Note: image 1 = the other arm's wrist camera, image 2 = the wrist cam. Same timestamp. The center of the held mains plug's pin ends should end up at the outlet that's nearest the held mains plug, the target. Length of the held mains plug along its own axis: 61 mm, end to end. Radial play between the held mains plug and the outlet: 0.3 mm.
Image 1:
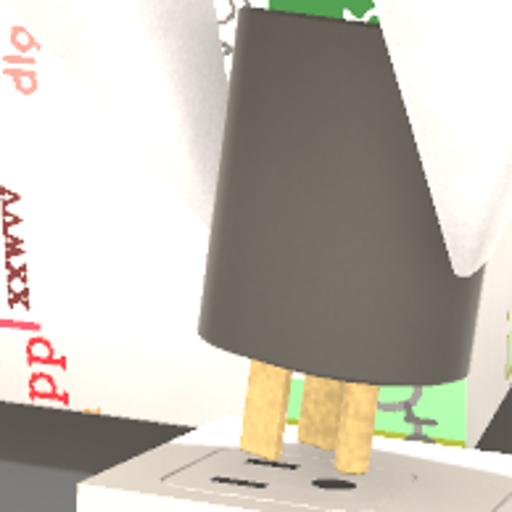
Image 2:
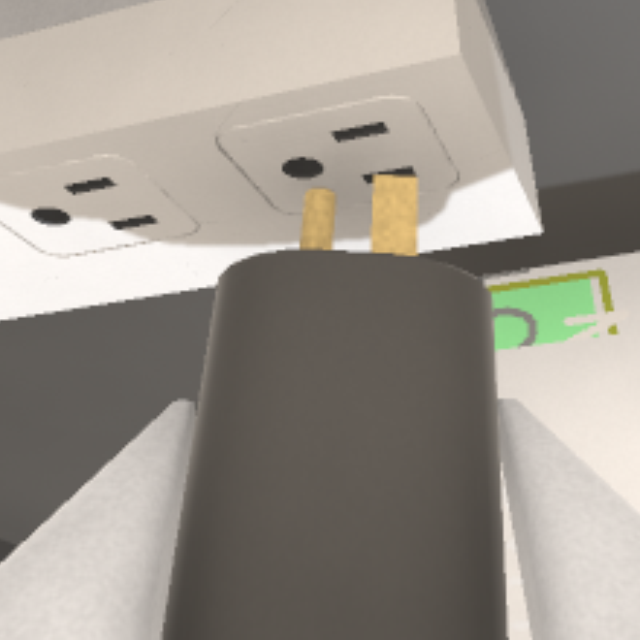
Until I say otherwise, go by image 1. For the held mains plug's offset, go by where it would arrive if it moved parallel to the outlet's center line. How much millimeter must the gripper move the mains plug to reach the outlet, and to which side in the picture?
3.2 mm to the left

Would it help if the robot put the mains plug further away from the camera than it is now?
No

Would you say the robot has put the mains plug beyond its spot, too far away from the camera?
Yes

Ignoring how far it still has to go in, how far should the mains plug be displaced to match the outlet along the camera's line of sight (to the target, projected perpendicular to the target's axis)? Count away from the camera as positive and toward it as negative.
-8.6 mm

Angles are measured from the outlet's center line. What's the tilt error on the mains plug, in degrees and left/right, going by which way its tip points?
4° left

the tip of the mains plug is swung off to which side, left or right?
left
